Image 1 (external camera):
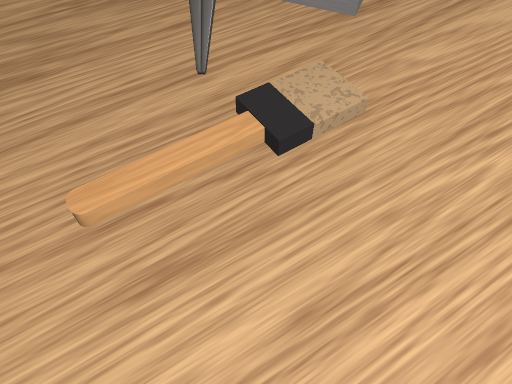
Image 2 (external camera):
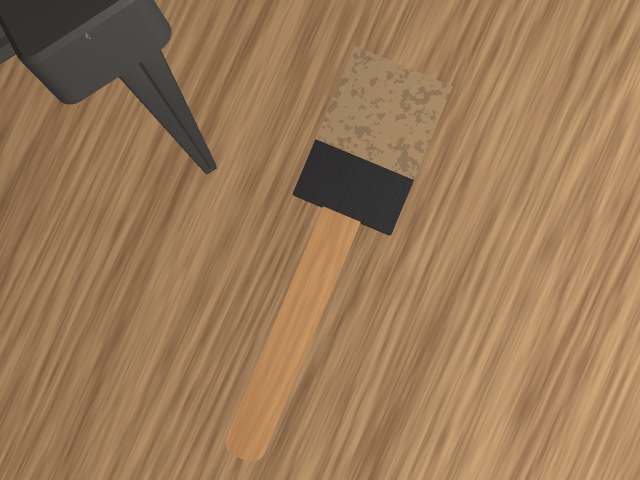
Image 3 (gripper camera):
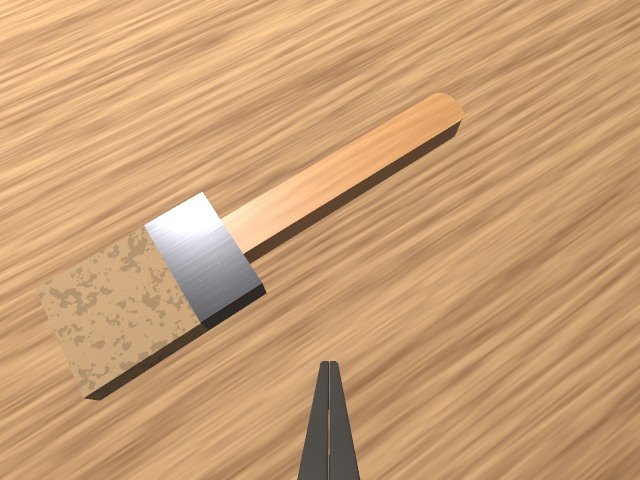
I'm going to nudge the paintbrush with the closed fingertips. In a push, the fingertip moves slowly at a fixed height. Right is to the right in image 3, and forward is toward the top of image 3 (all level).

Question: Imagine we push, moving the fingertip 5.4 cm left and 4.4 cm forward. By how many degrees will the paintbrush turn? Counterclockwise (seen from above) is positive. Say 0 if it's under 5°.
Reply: -16

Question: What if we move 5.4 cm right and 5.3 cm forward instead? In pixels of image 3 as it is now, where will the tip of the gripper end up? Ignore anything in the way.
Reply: [462, 229]
